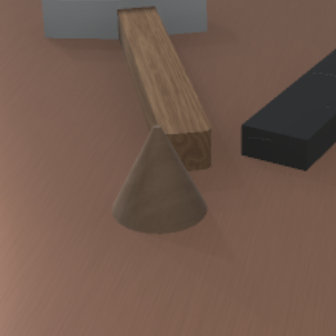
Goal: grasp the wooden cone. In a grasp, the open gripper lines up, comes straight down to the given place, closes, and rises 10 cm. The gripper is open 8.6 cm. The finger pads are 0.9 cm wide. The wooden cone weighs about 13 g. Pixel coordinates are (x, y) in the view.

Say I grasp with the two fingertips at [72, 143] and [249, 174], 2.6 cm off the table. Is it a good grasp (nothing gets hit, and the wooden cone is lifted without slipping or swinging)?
Yes.
